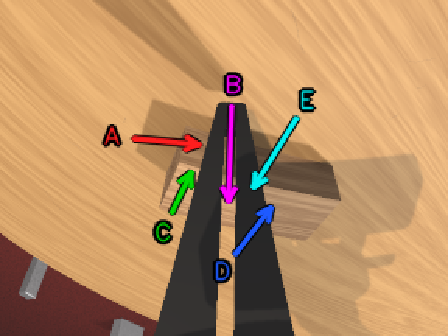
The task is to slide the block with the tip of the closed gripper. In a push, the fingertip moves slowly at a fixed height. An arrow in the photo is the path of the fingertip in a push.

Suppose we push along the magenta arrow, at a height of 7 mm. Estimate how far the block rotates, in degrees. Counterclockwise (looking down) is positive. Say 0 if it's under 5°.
42
